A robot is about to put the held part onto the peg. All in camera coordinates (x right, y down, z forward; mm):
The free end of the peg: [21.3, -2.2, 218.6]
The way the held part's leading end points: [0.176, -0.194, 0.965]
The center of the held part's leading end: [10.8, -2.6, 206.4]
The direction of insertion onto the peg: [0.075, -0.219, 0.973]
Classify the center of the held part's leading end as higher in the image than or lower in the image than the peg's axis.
higher
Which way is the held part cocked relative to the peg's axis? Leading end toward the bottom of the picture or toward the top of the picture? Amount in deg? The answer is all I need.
1.3° down
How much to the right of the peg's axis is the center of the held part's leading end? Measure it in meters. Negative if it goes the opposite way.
-0.0096
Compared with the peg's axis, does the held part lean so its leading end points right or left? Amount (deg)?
5.8° right
